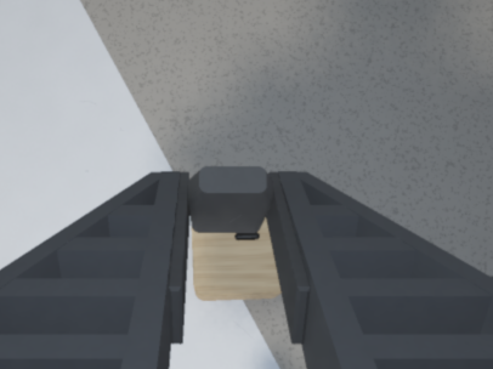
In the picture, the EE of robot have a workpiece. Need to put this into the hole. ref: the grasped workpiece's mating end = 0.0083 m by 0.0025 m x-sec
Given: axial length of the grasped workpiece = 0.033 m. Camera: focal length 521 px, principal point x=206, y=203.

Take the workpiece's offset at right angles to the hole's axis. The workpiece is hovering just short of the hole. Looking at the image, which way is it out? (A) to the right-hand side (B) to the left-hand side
B
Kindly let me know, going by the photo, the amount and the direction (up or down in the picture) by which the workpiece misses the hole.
Down, 11.7 mm
